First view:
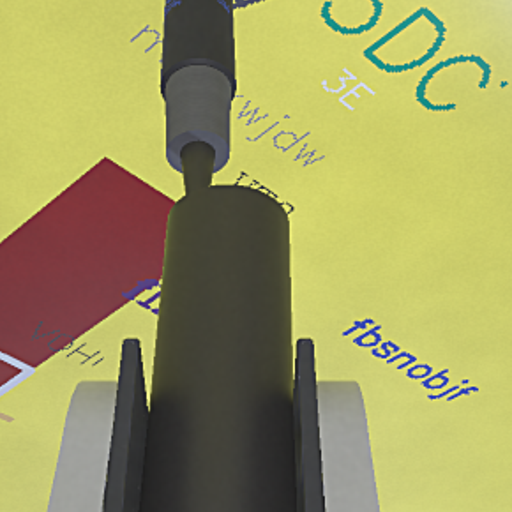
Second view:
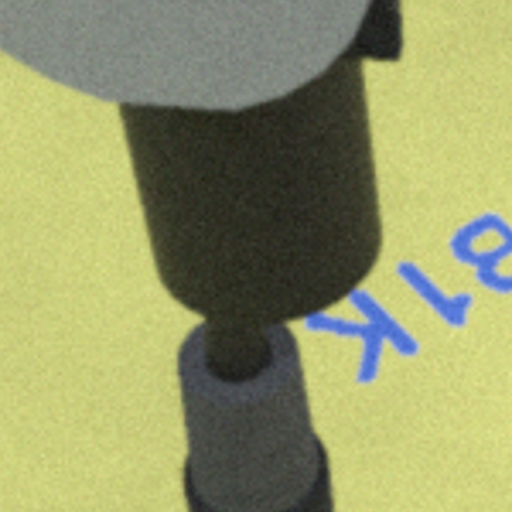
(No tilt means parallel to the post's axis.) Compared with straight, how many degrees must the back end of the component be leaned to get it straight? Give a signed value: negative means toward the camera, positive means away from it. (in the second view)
-3°
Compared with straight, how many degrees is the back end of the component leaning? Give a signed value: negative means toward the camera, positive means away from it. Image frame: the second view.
+3°
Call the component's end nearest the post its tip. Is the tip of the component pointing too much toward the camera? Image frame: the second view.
Yes
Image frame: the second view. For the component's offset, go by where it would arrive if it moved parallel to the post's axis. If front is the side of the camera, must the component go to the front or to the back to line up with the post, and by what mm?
To the back, 5 mm.
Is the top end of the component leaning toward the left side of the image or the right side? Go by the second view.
Left side
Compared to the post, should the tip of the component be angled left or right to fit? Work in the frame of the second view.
Left.
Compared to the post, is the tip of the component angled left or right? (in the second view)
Right.
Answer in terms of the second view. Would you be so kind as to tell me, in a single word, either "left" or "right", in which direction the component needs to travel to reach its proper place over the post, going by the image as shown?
left
